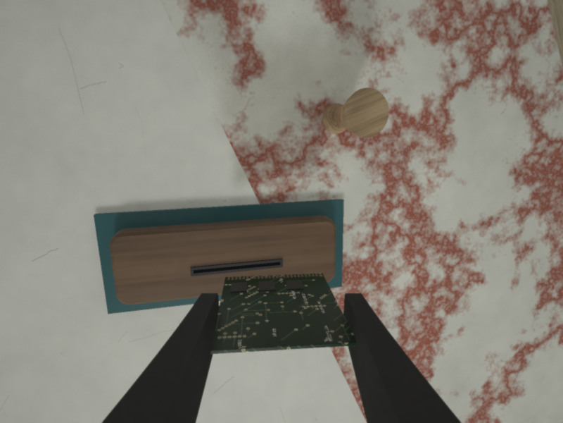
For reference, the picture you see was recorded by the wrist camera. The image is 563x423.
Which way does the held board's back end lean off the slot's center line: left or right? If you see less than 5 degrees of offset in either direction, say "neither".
left

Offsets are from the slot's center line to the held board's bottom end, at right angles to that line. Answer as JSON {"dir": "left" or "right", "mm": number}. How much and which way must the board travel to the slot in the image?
{"dir": "left", "mm": 18.3}

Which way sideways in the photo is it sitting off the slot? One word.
right

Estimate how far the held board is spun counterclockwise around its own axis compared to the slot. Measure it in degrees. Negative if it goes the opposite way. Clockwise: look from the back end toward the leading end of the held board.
-1

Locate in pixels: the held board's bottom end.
(274, 276)

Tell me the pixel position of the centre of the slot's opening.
(238, 267)

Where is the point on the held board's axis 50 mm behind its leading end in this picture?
(281, 326)

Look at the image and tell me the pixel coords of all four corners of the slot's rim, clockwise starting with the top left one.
(193, 270), (280, 261), (280, 265), (193, 273)

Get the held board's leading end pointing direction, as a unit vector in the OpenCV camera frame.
[-0.08, -0.21, 0.97]

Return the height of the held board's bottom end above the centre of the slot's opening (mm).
27.8 mm

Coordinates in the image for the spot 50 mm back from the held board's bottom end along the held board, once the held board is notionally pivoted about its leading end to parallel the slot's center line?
(297, 324)

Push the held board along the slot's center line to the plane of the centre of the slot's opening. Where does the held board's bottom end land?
(266, 259)

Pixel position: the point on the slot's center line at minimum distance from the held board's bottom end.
(242, 286)

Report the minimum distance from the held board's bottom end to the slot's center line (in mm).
18.4 mm
